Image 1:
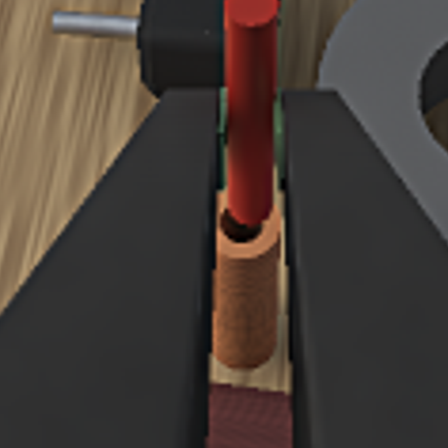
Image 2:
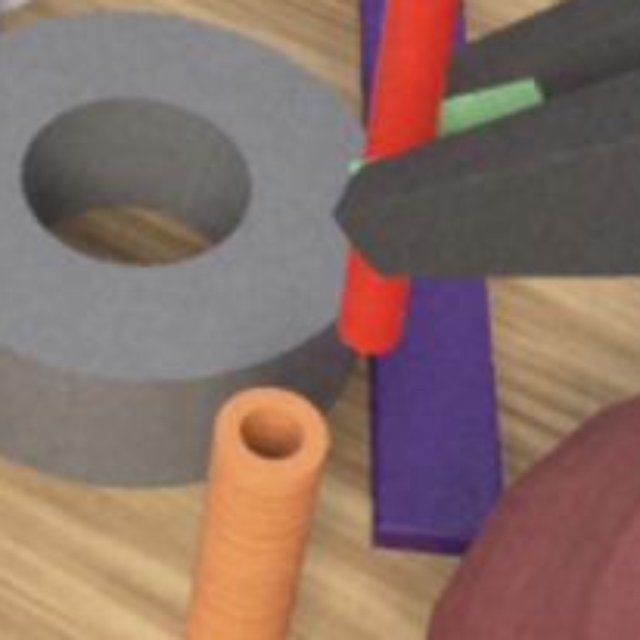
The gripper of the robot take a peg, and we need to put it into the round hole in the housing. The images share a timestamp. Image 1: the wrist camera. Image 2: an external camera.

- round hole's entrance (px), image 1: (242, 222)
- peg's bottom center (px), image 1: (250, 205)
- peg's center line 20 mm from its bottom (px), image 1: (251, 123)
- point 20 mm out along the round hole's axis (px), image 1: (241, 153)
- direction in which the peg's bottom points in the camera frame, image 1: [-0.01, 0.65, 0.76]
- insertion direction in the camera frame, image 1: [-0.01, 0.62, 0.78]
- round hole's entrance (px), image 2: (271, 433)
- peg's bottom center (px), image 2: (368, 328)
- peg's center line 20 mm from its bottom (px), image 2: (393, 179)
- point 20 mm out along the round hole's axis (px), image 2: (295, 303)
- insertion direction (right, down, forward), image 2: [-0.06, 0.77, 0.63]
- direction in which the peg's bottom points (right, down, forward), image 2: [-0.03, 0.78, 0.62]
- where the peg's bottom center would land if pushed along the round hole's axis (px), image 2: (342, 450)
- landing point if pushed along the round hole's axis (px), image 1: (250, 268)
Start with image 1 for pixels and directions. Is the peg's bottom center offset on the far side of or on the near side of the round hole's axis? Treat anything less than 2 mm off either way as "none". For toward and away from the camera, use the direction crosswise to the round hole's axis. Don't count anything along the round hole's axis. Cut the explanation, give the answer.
near side
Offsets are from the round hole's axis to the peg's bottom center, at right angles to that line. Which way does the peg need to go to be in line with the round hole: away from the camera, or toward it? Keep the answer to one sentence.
It needs to go away from the camera.
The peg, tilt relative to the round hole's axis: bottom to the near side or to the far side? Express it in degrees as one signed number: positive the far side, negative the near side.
-2
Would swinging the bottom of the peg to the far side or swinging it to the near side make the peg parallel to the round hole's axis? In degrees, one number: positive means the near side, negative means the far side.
-2
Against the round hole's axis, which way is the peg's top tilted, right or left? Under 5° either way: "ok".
ok
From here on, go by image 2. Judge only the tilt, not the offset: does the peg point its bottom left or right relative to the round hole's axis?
right
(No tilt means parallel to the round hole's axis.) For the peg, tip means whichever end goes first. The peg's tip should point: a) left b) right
a
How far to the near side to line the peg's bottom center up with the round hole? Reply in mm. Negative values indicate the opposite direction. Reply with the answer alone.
-0.1
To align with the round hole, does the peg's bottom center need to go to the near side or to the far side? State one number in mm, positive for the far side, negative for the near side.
0.1
